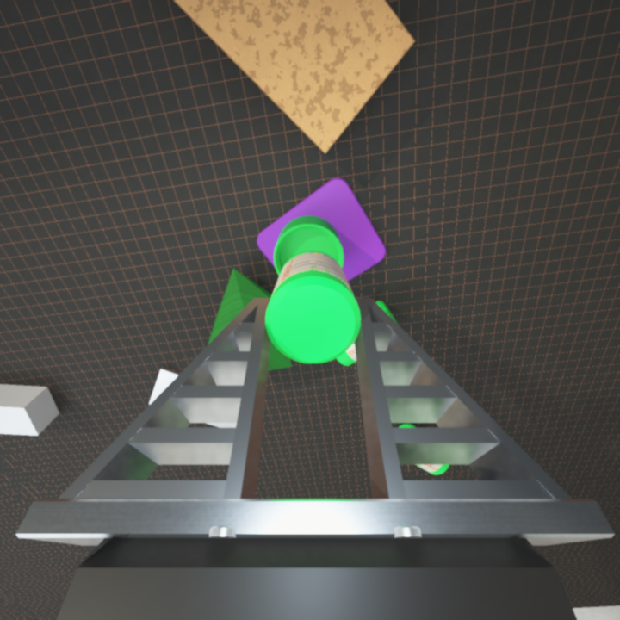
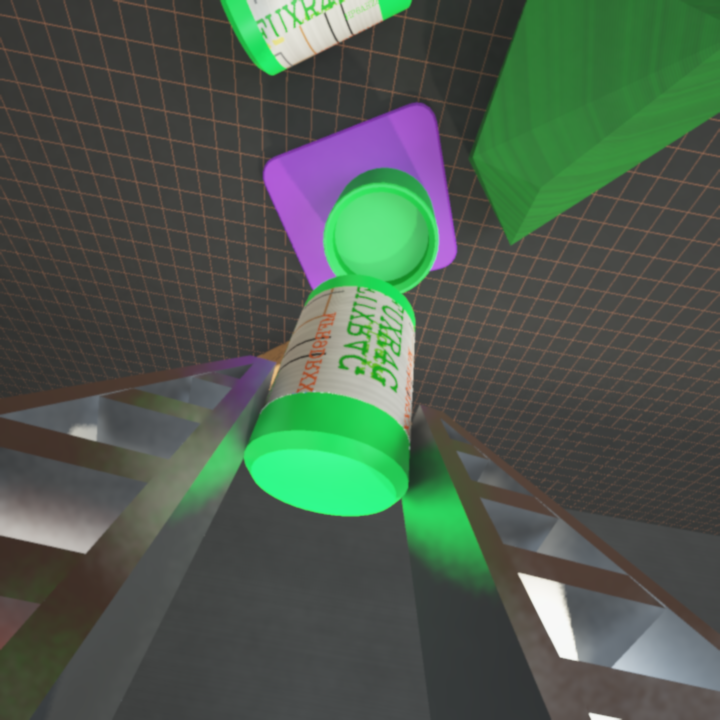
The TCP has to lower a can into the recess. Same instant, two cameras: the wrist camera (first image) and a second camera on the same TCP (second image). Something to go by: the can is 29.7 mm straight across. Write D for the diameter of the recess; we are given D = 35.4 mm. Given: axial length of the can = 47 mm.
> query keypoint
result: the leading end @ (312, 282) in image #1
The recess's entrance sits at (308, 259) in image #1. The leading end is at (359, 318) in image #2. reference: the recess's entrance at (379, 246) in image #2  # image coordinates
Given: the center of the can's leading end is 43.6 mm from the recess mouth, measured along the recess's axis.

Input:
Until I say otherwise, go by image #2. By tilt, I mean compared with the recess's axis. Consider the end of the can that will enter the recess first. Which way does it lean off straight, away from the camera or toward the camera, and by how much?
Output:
Toward the camera, 7°

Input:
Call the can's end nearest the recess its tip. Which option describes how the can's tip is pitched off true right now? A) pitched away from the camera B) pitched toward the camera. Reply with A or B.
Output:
B

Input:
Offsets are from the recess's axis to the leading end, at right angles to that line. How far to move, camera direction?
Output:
3.5 mm toward the camera.

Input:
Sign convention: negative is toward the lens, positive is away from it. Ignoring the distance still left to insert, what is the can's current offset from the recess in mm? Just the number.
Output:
3.5

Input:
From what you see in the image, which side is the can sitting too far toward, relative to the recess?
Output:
The left

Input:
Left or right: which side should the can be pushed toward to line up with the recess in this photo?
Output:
right

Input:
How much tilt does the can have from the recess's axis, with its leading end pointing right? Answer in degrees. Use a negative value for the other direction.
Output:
1
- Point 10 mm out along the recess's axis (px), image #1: (308, 265)
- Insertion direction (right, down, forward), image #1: [0.00, -0.47, 0.88]
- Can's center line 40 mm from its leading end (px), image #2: (331, 450)
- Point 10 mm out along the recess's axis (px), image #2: (378, 257)
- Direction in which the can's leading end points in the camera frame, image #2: [0.14, -0.71, 0.69]
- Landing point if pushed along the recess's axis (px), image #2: (372, 254)
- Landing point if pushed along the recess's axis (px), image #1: (311, 253)
